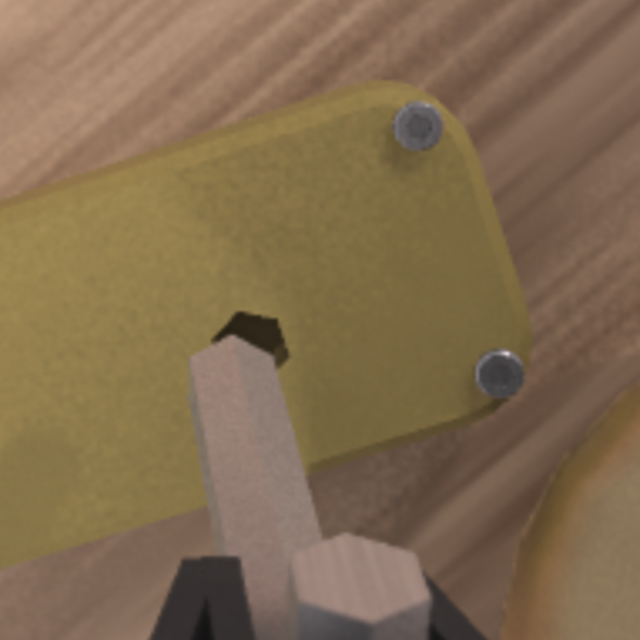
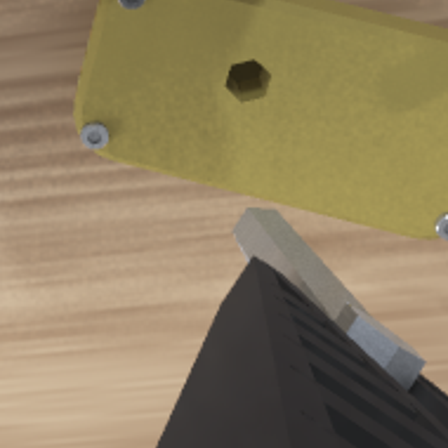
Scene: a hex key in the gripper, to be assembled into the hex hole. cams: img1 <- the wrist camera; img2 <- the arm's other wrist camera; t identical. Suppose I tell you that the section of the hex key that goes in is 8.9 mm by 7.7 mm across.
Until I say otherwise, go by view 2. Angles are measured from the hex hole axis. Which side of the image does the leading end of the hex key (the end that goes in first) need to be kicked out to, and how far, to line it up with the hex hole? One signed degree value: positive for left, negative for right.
-7°
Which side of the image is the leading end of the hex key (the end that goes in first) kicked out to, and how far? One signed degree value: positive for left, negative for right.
7°
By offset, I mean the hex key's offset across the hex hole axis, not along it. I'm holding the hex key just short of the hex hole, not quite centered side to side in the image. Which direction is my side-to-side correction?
Rightward.
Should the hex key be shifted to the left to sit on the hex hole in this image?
No
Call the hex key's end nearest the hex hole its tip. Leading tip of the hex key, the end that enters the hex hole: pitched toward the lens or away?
Away
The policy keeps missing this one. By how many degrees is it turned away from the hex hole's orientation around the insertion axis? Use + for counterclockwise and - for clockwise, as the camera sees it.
-20°
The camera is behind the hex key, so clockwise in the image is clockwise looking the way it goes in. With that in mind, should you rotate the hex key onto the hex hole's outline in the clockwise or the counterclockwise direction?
Rotate it in the counterclockwise direction.
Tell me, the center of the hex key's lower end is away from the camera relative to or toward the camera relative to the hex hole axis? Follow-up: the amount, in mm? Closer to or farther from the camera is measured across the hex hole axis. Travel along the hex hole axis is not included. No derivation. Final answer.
7.2 mm away
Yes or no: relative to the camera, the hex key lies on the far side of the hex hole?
Yes
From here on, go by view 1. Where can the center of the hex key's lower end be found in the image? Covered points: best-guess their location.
[229, 374]
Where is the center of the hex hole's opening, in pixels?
[250, 348]
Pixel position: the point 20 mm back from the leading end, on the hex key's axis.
[257, 495]
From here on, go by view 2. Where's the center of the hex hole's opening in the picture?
[248, 81]
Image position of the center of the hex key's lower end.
[259, 232]
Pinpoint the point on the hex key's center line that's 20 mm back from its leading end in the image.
[283, 265]
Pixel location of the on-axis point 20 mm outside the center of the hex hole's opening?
[259, 122]
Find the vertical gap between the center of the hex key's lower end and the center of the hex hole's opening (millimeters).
43.8
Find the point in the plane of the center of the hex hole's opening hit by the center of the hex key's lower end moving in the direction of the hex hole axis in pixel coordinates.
[236, 118]
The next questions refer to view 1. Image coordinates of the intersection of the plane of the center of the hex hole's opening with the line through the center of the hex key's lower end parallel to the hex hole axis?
[229, 281]
